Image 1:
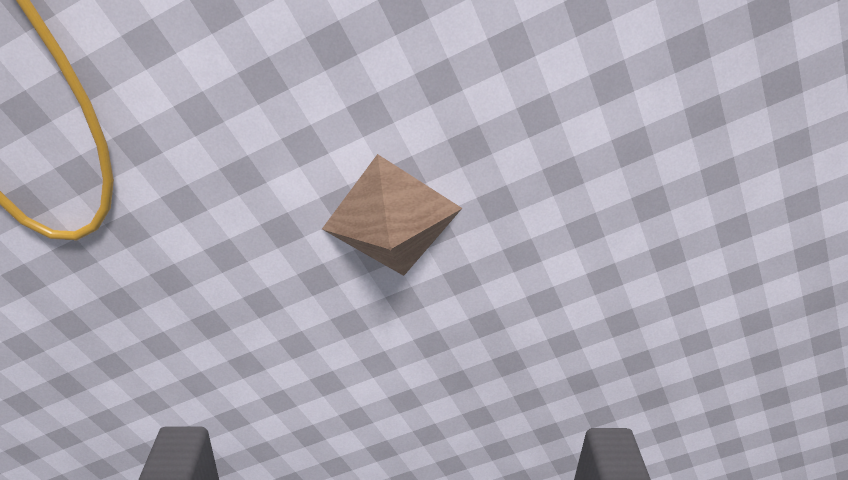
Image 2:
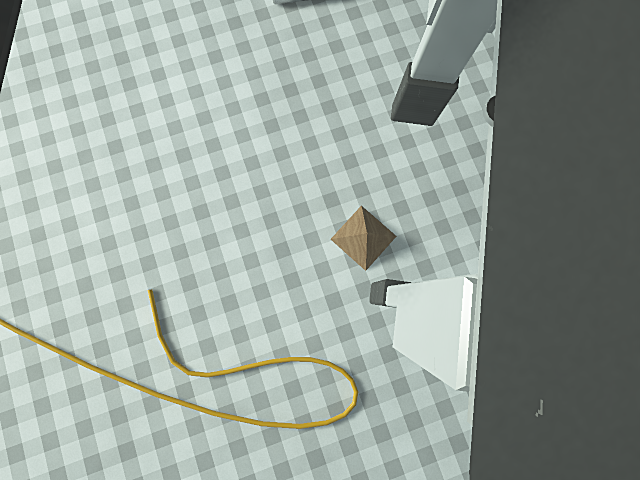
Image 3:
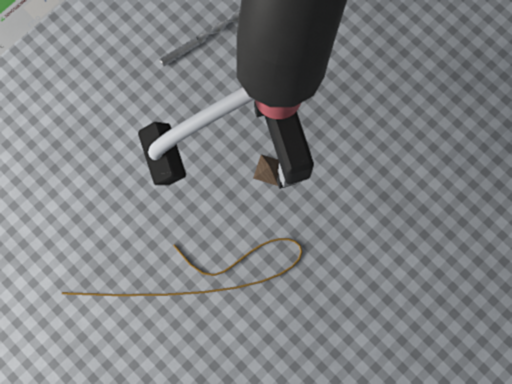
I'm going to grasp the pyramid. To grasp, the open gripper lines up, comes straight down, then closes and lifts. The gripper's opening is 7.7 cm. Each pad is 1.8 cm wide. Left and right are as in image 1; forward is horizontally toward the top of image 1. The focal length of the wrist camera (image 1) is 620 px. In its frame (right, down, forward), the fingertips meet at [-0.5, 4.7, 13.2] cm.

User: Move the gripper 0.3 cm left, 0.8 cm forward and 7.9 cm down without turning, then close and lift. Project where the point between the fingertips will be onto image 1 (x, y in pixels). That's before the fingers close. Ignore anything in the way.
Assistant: [390, 231]

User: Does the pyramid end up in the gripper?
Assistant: No
